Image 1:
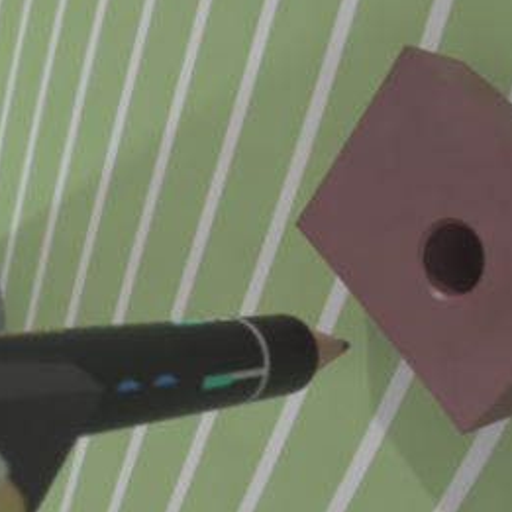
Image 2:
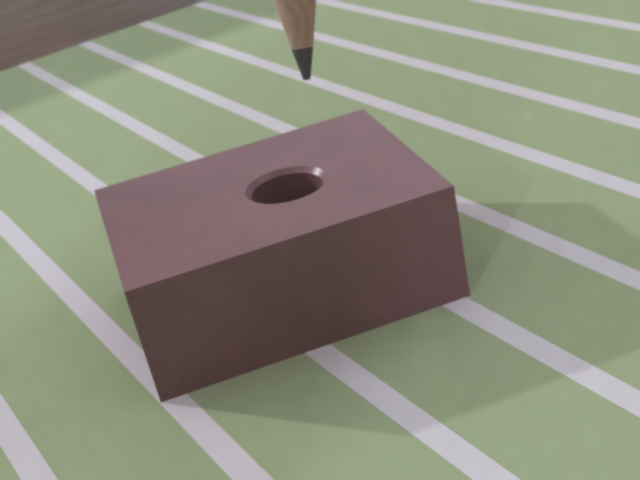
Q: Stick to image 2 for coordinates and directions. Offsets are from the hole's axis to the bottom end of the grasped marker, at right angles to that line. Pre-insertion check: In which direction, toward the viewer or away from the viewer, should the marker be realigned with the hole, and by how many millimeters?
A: Away from the viewer, 17.7 mm

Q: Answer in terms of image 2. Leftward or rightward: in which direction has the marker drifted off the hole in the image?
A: Rightward

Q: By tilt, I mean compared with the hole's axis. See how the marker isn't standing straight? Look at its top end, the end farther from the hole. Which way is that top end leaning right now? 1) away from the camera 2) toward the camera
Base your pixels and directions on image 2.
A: 1

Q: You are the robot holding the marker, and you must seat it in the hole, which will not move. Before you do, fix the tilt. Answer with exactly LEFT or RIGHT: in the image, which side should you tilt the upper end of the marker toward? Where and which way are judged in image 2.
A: LEFT

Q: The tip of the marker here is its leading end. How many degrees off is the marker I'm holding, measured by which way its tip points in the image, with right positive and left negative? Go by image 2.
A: -4°

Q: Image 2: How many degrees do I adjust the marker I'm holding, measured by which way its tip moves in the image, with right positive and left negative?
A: 4°
